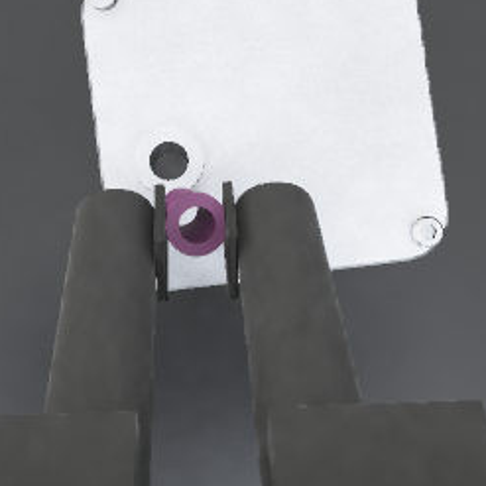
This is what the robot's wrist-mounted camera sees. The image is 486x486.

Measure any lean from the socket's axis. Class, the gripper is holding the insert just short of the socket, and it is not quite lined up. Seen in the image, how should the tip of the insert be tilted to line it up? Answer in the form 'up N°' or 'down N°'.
down 11°

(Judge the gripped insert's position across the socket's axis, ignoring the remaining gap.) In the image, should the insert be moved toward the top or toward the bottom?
Top

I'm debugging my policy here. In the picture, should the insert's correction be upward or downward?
Upward

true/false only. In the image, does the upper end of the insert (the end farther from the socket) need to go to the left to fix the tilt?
true

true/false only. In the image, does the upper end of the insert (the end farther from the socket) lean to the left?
false

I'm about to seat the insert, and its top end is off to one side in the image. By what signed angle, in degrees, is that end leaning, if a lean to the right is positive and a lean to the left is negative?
9°

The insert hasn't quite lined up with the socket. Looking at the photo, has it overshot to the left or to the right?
It has overshot to the right.

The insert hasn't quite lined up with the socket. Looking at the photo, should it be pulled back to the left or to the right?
It should be pulled back to the left.

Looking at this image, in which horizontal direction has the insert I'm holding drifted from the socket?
To the right.
